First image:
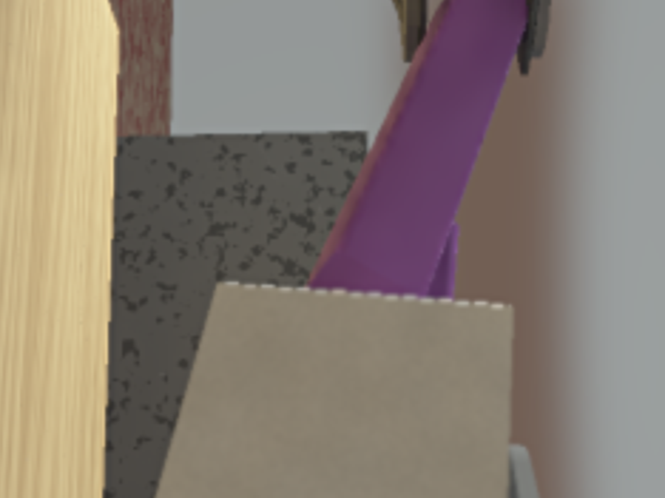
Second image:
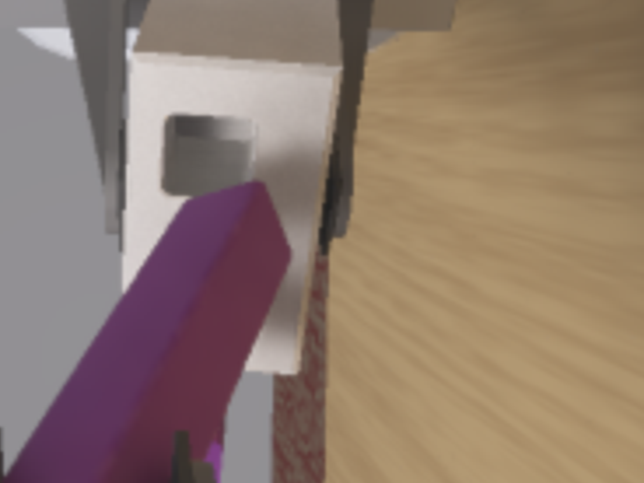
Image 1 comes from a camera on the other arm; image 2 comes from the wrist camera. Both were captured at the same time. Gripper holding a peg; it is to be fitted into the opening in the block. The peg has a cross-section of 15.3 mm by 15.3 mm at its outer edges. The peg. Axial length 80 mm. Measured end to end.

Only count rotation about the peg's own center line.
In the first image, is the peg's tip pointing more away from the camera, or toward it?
Toward
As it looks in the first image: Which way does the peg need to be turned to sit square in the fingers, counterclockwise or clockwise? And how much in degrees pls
27° counterclockwise
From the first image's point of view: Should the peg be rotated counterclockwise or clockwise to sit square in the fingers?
Counterclockwise
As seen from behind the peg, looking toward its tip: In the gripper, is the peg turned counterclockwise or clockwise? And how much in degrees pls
27° counterclockwise
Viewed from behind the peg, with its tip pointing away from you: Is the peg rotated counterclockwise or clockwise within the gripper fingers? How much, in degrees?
27° counterclockwise
